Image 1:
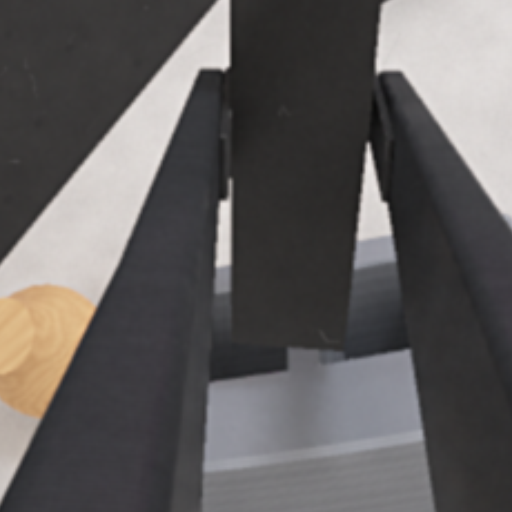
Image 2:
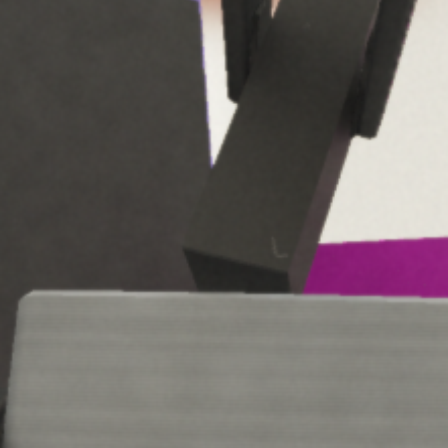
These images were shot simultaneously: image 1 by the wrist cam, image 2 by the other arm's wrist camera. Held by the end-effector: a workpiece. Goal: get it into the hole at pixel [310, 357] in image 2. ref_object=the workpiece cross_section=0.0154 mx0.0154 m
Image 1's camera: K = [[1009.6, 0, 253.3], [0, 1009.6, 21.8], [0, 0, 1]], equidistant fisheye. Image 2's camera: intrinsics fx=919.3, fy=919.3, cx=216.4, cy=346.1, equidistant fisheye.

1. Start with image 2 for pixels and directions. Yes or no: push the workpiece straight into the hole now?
No. Swing the workpiece's back end 16.4 degrees left, pivoting on its leading end. Twist it 5.3 degrees counterclockwise, as seen from its back end. Move the workpiece 10.4 mm right and 4.8 mm away from the camera. Then guide it straight in.
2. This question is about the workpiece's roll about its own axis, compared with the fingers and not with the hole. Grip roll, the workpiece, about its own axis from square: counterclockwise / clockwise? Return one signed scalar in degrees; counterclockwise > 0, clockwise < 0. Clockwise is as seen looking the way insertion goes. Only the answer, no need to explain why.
-5.3
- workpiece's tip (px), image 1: (291, 306)
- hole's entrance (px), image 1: (373, 307)
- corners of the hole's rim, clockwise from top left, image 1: (314, 274), (424, 253), (437, 341), (318, 363)
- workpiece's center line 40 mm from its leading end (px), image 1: (303, 86)
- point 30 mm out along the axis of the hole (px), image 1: (328, 166)
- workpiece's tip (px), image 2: (239, 284)
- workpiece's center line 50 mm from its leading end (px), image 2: (332, 24)
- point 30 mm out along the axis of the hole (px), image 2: (310, 176)
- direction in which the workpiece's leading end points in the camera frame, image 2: [-0.32, 0.90, -0.30]
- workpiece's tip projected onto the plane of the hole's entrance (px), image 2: (237, 344)
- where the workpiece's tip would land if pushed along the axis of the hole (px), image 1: (306, 343)
